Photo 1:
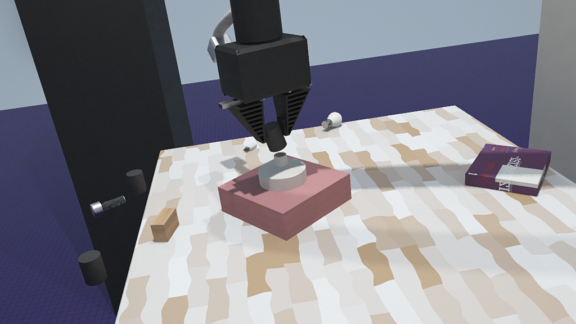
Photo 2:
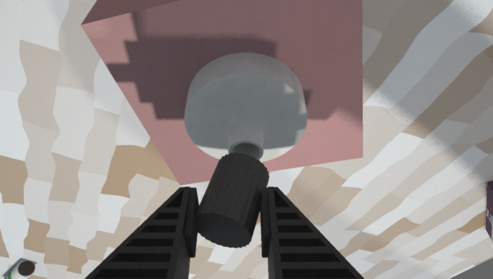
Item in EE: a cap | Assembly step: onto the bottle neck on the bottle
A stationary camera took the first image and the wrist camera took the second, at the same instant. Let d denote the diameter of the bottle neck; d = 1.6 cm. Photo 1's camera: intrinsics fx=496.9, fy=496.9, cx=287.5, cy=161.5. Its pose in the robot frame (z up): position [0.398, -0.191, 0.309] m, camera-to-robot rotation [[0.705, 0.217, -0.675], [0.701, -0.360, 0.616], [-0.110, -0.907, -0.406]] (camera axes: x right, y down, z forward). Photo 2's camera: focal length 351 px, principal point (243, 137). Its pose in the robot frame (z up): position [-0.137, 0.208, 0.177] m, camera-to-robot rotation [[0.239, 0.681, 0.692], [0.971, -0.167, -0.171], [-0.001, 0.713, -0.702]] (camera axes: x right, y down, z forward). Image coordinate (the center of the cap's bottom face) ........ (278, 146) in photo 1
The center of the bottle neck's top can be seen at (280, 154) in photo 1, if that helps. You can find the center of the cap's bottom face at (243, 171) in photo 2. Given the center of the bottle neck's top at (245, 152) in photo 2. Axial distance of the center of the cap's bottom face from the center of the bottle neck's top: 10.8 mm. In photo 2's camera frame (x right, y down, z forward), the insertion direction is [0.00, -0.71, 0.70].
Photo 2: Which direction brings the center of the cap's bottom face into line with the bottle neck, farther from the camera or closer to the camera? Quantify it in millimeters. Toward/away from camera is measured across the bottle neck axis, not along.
0 mm

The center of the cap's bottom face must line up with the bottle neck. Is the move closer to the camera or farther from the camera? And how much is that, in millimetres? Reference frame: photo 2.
0 mm

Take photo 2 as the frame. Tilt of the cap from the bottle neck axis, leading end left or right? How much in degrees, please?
right, 15.7°

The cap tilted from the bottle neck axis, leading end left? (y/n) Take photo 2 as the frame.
no
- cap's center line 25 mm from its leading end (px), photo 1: (270, 129)
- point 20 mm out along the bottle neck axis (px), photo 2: (246, 189)
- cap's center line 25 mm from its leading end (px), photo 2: (225, 220)
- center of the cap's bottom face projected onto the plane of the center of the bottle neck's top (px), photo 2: (243, 152)
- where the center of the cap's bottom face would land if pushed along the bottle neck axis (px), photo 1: (279, 154)

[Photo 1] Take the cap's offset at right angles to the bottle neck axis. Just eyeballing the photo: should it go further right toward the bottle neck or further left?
It should go further right.
